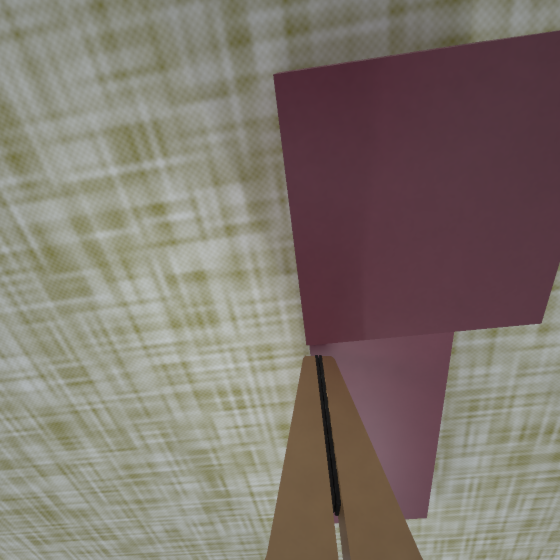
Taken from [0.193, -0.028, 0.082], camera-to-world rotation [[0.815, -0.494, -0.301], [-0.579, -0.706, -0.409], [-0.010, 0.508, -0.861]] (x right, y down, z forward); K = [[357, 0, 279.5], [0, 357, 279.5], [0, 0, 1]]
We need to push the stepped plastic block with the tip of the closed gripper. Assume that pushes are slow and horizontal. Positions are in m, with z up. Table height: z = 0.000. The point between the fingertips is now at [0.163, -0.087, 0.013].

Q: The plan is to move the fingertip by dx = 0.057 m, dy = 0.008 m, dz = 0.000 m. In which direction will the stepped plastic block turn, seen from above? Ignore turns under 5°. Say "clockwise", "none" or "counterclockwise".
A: none

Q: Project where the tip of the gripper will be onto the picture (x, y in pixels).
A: [535, 216]

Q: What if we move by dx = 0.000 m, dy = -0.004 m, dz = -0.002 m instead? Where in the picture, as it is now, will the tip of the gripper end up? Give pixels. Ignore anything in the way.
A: [325, 365]
